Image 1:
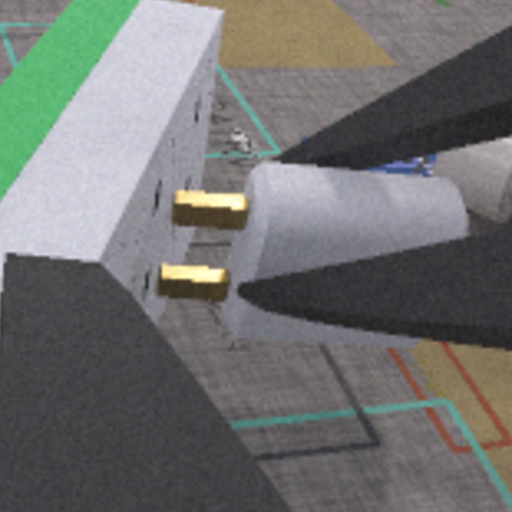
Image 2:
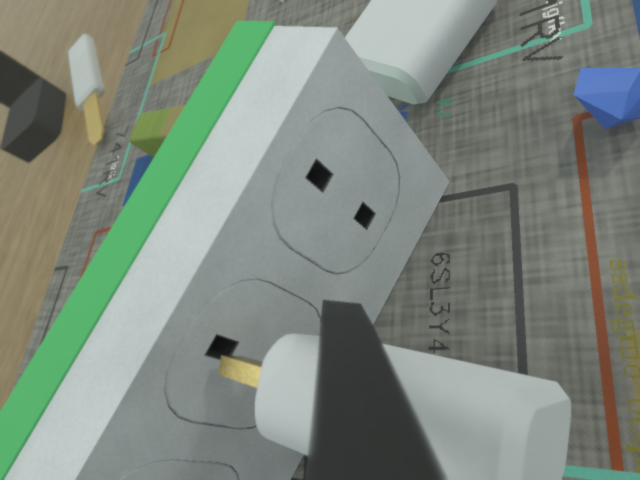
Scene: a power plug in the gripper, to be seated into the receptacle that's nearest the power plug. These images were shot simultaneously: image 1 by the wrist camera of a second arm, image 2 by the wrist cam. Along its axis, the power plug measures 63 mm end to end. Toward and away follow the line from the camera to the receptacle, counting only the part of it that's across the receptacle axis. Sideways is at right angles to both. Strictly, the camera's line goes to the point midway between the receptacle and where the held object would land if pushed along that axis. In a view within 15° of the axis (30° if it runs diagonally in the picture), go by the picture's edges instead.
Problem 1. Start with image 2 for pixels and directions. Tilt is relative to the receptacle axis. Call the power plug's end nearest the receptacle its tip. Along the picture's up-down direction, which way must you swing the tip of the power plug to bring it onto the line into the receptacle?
Upward
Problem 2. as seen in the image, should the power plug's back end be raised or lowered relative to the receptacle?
it should be lowered.
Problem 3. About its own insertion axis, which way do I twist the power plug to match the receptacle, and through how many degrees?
Clockwise, through 10.4 degrees.
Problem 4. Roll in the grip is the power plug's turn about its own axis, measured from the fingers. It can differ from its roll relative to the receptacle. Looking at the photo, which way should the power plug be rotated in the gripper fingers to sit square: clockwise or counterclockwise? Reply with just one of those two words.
counterclockwise
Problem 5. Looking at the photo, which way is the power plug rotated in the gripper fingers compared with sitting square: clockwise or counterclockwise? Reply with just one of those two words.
clockwise
